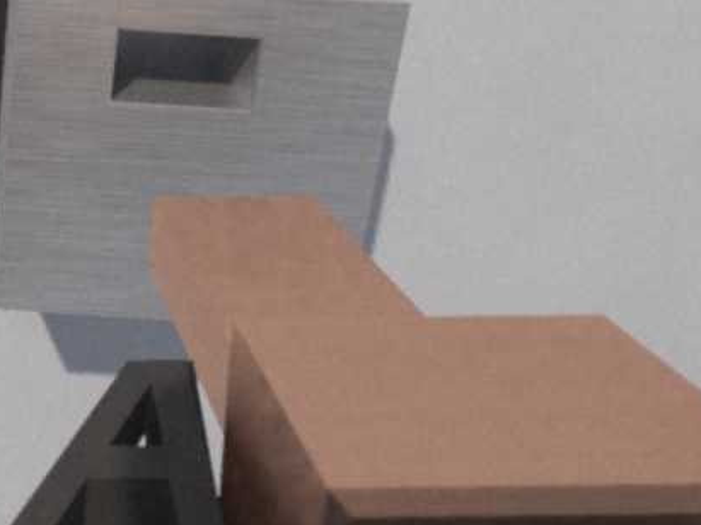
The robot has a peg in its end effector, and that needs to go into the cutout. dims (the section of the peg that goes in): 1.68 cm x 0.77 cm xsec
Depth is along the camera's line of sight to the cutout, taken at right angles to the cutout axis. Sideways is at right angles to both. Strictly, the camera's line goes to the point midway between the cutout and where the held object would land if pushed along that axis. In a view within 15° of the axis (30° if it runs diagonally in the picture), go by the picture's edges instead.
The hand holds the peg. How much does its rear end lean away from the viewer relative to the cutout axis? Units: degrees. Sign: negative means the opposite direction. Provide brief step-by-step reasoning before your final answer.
If it were straight, the peg would be seen about 23° from end-on
It's seen about 22° from end-on
Its rear end leans 23 - 22 = 1° toward the viewer, so its tip points away from the viewer
So: -1
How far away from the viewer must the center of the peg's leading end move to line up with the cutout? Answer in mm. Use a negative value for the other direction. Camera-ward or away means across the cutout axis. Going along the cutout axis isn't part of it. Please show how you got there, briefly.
Tip at (230, 231), cutout at (185, 70)
Gap along the axis ≈ 39.5 mm
Pushed straight in, it lands at (176, 130)
Its miss has a component of 46.6 px away from the viewer
Scale that way ≈ 7.17 px/mm
Offset = 46.6 / 7.17 = 6.5 mm
So: -6.5
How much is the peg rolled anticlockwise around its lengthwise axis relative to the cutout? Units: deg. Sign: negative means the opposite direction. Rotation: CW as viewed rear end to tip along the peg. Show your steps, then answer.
Across its tip, its midline runs from (151, 232) to (309, 230)
Matched to the cutout, that would run from (151, 226) to (308, 235)
So it's rolled about 4° anticlockwise
So: 4
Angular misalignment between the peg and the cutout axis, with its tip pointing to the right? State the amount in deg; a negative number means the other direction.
-2
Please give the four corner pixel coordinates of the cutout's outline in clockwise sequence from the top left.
(118, 29), (261, 39), (250, 110), (110, 101)
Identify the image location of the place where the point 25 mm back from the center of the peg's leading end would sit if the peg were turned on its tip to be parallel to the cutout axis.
(282, 330)
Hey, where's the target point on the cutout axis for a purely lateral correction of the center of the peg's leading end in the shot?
(242, 158)
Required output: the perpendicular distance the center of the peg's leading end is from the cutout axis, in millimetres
8.1
